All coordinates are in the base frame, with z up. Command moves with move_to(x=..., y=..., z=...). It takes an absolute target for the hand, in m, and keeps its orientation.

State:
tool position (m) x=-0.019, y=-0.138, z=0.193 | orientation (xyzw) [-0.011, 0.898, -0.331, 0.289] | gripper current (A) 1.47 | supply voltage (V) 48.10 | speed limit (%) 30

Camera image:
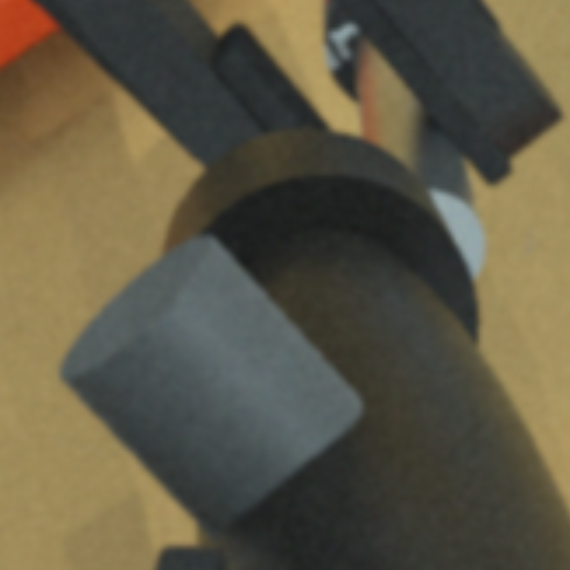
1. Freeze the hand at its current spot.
move_to(x=-0.019, y=-0.138, z=0.193)
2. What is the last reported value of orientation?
[-0.011, 0.898, -0.331, 0.289]
